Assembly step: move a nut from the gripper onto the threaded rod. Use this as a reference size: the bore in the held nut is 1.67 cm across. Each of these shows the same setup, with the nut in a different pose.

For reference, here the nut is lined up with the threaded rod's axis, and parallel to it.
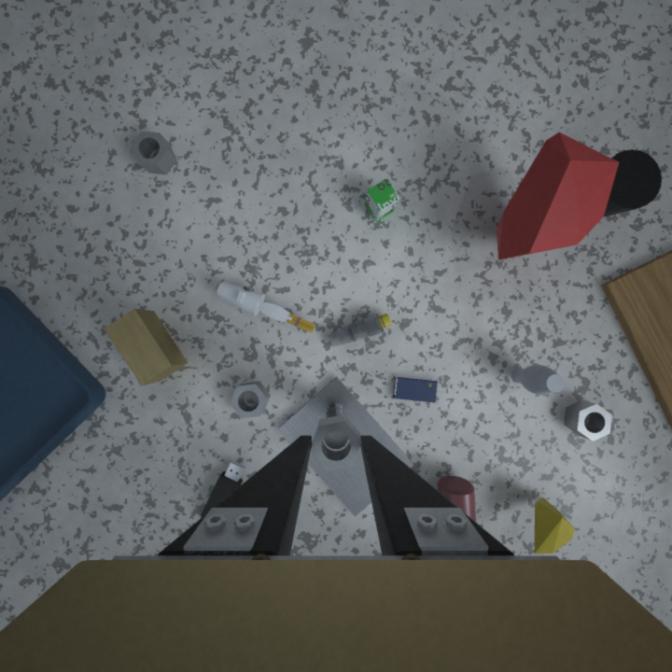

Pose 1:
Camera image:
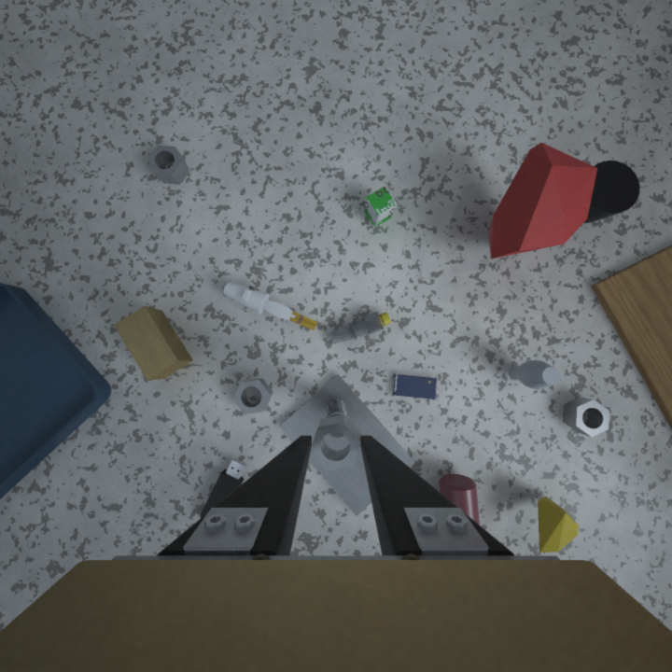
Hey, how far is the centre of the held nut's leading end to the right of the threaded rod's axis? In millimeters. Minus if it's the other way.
0
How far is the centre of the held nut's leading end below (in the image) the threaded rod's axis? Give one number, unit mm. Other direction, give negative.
+6
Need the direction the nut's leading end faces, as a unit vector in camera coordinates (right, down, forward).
[0.07, -0.05, 1.00]

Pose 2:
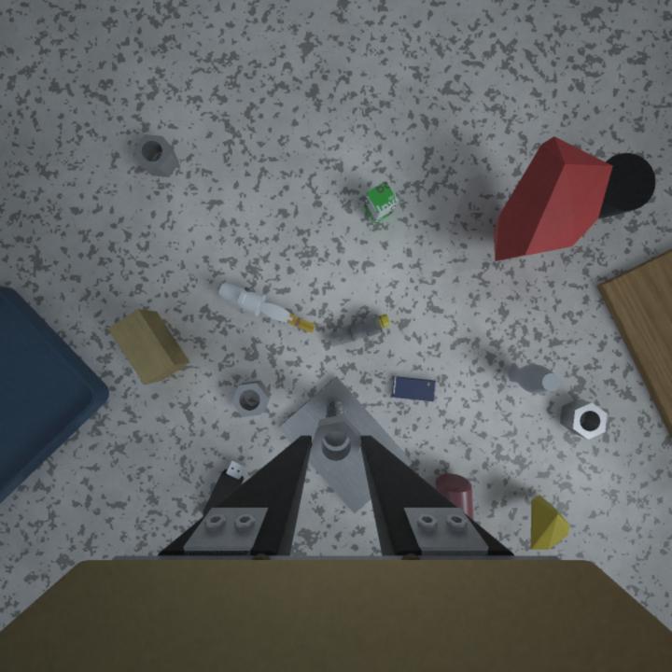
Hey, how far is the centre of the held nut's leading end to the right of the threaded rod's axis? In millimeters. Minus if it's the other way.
0
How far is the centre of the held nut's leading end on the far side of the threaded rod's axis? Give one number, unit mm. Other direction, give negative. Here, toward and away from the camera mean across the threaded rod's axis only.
0
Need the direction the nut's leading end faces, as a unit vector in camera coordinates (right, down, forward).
[0.00, 0.00, 1.00]

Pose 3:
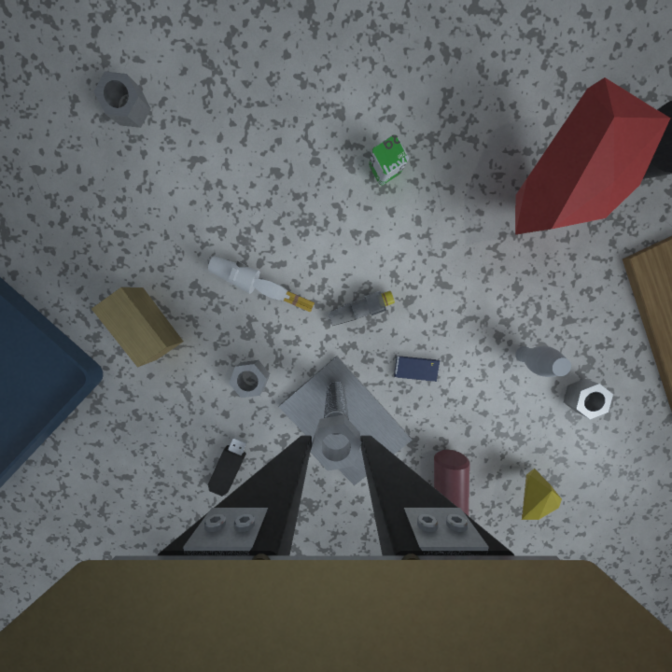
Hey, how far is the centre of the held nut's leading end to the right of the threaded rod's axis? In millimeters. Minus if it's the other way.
0
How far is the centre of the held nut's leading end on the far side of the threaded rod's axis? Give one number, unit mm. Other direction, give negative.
+8
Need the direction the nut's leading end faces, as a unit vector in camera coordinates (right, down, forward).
[0.00, -0.10, 1.00]
